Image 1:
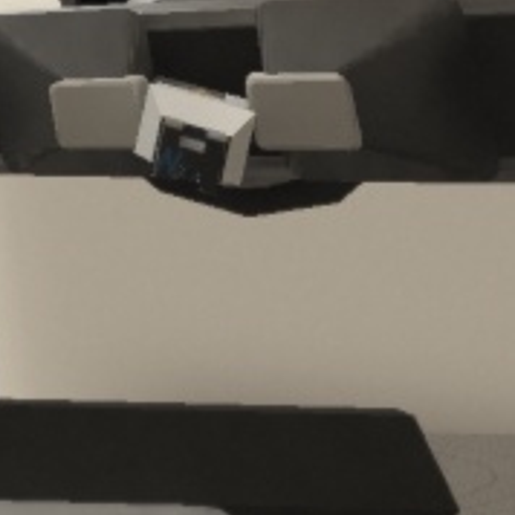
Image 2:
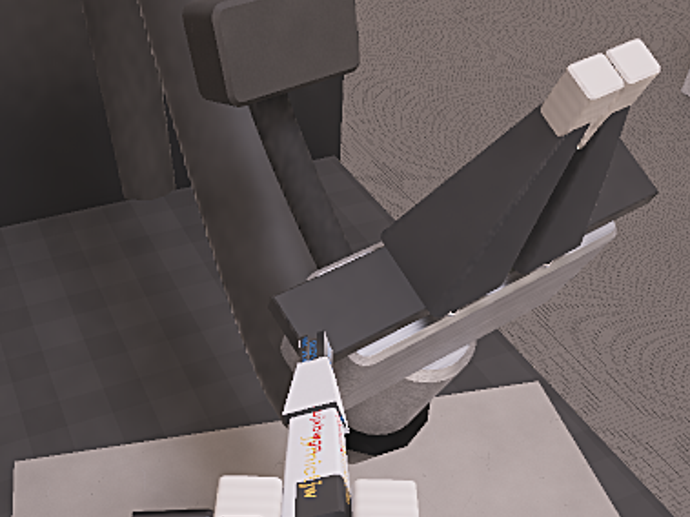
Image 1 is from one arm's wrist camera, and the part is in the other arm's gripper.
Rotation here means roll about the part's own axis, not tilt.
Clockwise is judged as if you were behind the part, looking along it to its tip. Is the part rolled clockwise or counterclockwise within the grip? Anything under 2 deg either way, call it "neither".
counterclockwise
